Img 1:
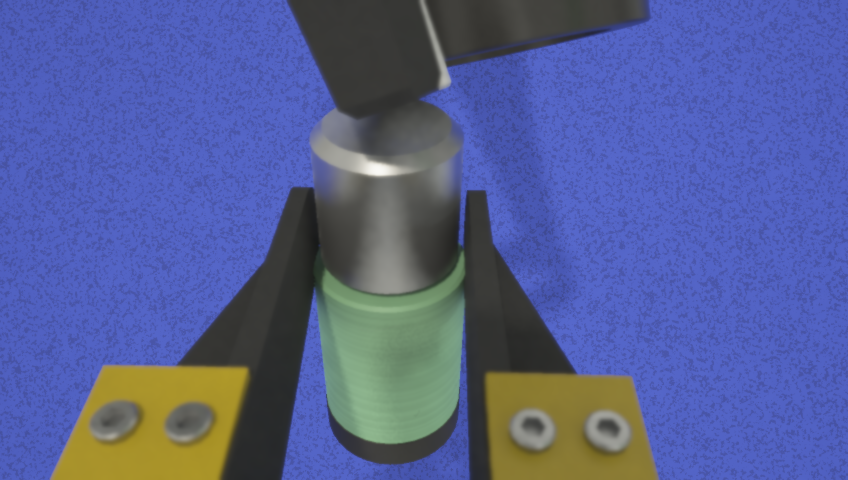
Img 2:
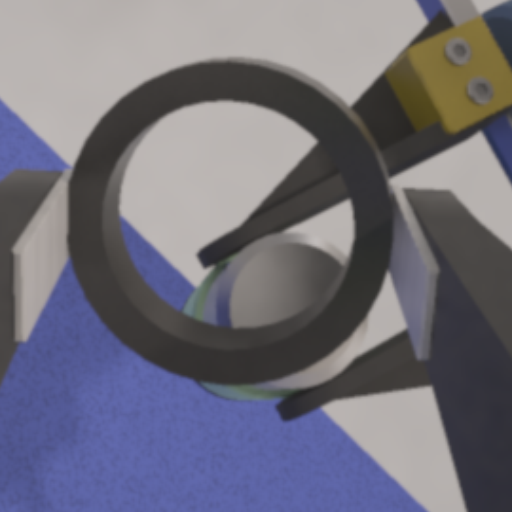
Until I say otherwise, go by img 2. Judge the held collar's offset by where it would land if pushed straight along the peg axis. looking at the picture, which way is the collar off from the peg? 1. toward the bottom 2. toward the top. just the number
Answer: 2

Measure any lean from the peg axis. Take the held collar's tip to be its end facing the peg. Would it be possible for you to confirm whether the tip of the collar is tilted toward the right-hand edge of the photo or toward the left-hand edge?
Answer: It is tilted toward the right-hand edge.

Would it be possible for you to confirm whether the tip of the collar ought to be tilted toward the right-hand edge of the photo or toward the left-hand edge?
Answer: It ought to be tilted toward the left-hand edge.

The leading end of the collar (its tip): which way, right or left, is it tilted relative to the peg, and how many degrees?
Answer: Right, 14°

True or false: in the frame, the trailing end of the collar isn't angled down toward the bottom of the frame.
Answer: False

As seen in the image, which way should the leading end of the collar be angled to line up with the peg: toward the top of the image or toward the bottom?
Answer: bottom

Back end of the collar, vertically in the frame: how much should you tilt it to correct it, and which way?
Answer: 22°, up

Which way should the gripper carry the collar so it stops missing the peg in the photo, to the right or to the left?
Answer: It should carry it to the right.

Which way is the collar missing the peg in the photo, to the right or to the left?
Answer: It's missing it to the left.

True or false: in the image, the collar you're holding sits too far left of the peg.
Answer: True
